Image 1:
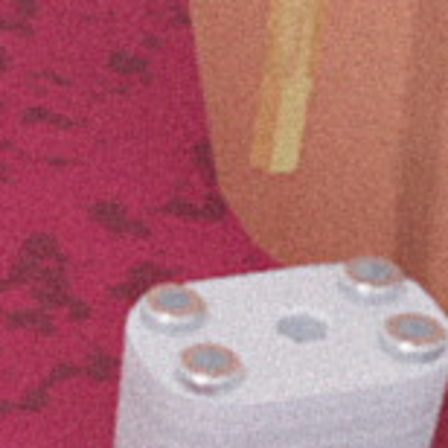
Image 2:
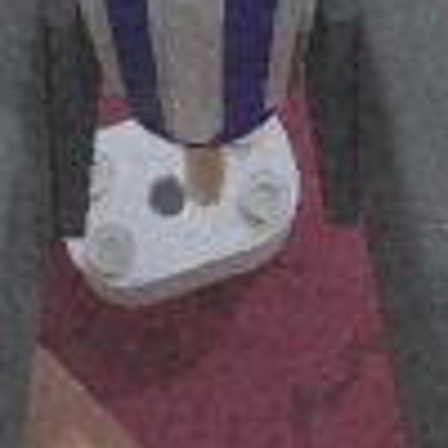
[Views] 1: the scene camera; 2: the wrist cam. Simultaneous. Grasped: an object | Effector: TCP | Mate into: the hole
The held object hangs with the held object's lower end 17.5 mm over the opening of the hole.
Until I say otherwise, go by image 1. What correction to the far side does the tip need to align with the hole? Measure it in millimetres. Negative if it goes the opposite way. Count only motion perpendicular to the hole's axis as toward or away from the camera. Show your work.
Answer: Tip at [273, 162], hole at [303, 324]
Gap along the axis ≈ 17.5 mm
Pushed straight in, it lands at [249, 312]
Its miss has a component of 4.6 px to the far side
Scale that way ≈ 5.51 px/mm
Offset = 4.6 / 5.51 = 0.8 mm
So: -0.8
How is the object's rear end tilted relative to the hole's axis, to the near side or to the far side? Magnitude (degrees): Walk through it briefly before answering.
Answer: If it were straight, the object would be seen about 60° from end-on
It's seen about 60° from end-on
Its rear end leans 60 - 60 = 0°
So: 0 deg
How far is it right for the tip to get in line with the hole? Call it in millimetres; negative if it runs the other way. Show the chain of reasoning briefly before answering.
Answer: Tip at [273, 162], hole at [303, 324]
Gap along the axis ≈ 17.5 mm
Pushed straight in, it lands at [249, 312]
Its miss has a component of 54.7 px left
Scale that way ≈ 9.74 px/mm
Offset = 54.7 / 9.74 = 5.6 mm
So: 5.6
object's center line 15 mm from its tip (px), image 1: [296, 16]
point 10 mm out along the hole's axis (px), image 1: [318, 240]
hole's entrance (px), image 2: [166, 197]
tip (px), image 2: [205, 188]
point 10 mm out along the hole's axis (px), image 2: [164, 184]
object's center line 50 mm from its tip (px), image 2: [203, 105]
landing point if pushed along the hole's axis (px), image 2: [206, 210]
